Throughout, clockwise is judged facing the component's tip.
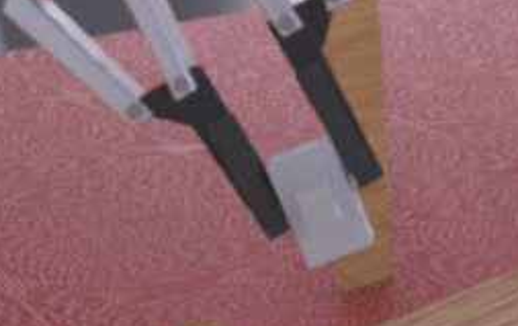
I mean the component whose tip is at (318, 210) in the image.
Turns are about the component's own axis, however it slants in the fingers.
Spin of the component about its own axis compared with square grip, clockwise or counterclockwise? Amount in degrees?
clockwise, 8°

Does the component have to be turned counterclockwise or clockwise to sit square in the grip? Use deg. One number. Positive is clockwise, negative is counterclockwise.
-8
